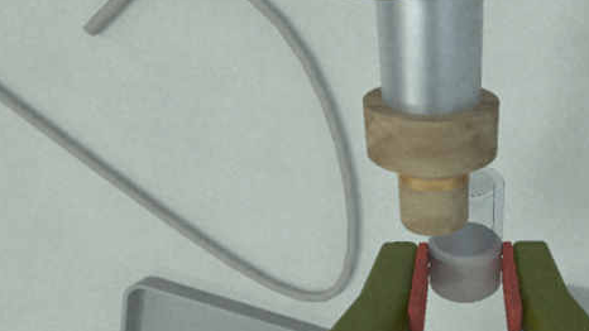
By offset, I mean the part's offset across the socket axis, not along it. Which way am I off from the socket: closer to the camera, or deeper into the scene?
Closer to the camera.
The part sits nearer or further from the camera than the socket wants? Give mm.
Nearer, 19.3 mm.
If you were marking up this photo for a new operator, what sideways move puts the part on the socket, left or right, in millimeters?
Right, 6.9 mm
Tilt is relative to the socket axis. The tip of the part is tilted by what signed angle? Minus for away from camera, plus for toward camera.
+3°
